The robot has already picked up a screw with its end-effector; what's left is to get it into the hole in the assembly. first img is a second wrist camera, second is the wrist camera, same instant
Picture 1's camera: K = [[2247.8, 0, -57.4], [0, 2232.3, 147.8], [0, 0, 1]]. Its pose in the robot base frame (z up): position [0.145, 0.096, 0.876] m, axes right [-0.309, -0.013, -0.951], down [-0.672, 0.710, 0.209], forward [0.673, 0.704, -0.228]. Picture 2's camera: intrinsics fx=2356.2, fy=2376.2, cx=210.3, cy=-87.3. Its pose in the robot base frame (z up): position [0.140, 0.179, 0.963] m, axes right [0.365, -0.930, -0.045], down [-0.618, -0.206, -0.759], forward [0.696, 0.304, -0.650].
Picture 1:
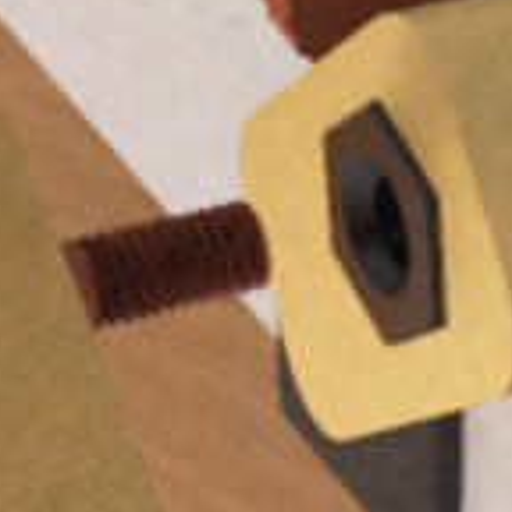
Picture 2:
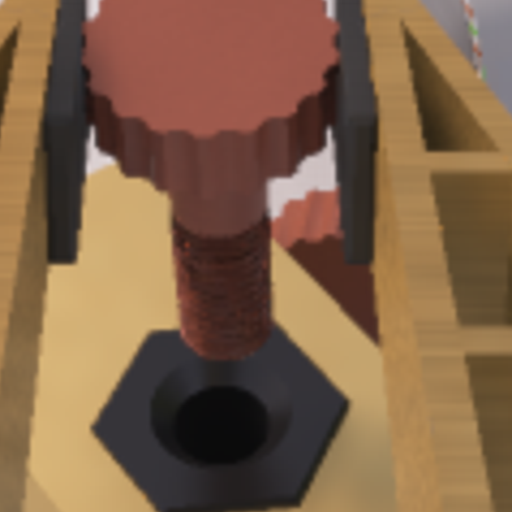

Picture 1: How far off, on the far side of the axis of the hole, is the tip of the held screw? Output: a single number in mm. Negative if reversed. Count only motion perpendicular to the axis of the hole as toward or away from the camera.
0

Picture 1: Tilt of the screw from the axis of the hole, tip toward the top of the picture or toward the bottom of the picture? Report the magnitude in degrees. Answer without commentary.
0°
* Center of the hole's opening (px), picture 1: (375, 227)
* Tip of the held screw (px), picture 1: (252, 244)
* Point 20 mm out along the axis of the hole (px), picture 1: (148, 281)
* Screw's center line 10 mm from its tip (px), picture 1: (137, 271)
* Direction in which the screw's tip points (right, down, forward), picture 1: [0.95, -0.21, 0.23]
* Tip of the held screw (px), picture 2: (226, 324)
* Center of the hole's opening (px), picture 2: (220, 410)
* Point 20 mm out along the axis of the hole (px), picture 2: (210, 252)
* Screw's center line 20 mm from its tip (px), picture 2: (216, 154)
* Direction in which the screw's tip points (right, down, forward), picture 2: [0.04, 0.76, 0.65]
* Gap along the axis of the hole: 11 mm
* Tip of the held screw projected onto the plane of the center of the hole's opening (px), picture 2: (231, 407)
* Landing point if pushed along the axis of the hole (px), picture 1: (373, 215)

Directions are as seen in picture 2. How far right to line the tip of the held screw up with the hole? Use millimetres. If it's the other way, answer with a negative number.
-1

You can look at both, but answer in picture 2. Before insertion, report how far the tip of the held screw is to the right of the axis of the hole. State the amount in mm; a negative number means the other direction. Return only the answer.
+1
